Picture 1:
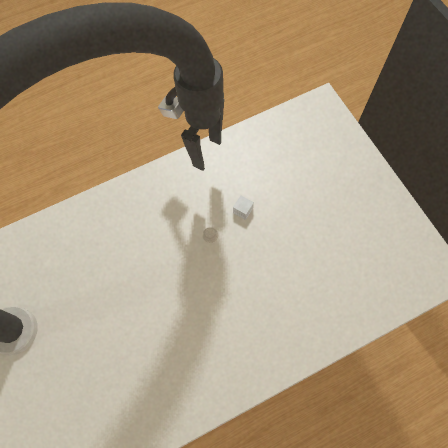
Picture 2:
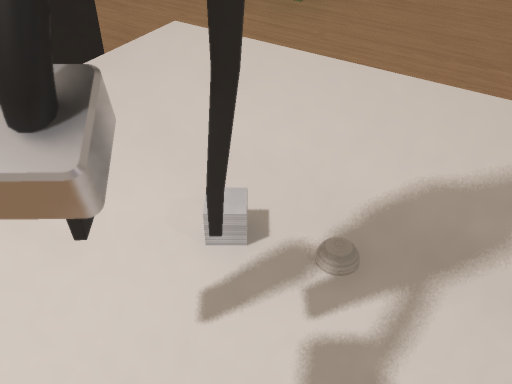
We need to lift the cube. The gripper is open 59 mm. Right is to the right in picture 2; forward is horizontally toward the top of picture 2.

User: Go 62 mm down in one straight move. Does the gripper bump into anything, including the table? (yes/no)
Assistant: no
